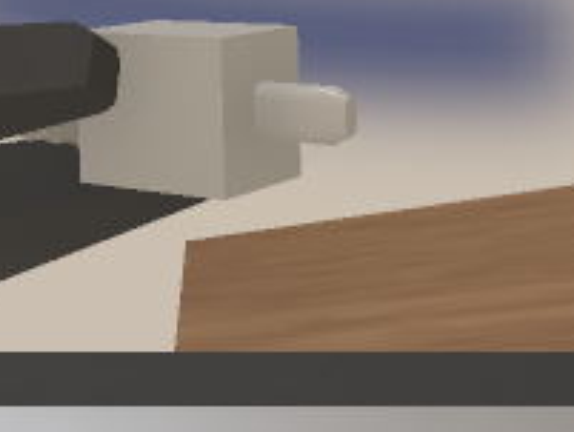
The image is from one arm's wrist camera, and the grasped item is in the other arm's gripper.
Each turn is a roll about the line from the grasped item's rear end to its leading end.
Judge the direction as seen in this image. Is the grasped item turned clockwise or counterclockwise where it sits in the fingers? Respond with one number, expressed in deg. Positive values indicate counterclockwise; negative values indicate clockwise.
30
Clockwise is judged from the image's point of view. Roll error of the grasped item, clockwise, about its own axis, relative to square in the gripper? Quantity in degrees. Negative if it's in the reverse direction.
-30
